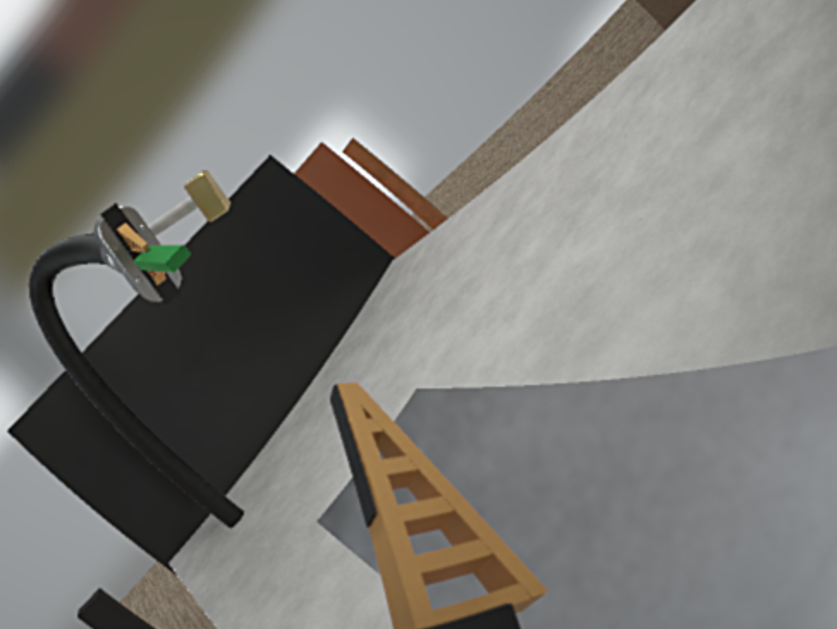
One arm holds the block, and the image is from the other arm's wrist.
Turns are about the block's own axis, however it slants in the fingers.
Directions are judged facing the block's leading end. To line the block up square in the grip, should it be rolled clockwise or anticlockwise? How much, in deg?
8° clockwise
